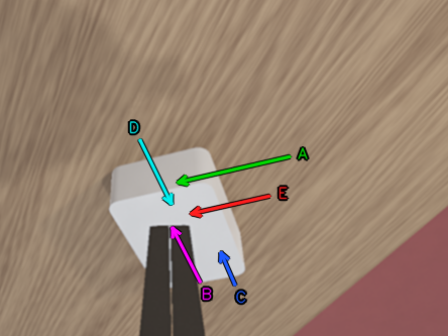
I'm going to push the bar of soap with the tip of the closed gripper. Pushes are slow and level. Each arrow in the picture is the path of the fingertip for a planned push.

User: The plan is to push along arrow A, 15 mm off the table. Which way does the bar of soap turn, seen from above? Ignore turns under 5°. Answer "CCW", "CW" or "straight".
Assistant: CCW
